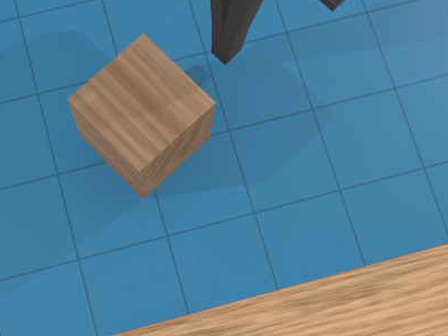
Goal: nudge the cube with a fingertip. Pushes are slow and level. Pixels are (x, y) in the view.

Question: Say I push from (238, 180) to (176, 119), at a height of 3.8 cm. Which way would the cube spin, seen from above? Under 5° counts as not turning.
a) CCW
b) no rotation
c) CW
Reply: a
